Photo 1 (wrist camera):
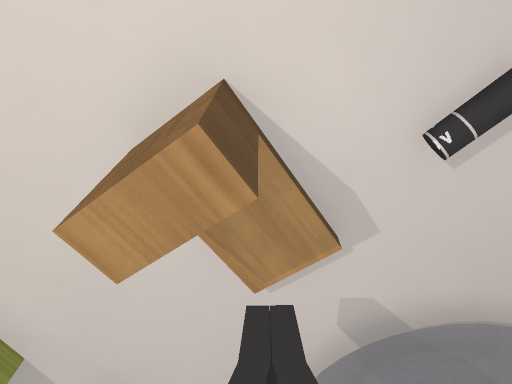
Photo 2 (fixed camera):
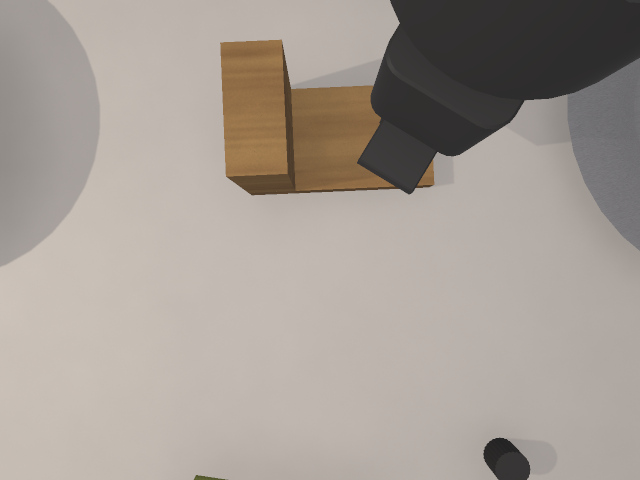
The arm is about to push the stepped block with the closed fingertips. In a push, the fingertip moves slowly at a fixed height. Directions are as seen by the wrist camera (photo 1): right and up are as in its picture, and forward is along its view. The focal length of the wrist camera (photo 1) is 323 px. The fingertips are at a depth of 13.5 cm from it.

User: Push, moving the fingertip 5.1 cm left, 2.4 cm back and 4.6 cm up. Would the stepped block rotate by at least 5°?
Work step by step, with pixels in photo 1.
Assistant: The push goes from (270, 325) to (125, 220).
In photo 1, it goes mostly left.
The center of mass is at (209, 187). Projected to the push's height, it's at (195, 234).
The push's line passes below the center of mass.
Pushing left, below the center of mass, turns it clockwise.
Answer: Yes

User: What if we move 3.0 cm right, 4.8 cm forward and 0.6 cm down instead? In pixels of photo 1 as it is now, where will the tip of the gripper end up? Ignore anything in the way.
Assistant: (319, 300)

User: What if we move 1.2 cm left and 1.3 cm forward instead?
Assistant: (243, 313)

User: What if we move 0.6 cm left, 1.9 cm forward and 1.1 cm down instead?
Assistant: (256, 330)

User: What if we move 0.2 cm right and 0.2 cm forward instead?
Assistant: (273, 323)

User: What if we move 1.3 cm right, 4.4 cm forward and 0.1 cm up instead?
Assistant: (290, 290)

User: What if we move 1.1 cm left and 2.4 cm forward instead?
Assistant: (244, 304)
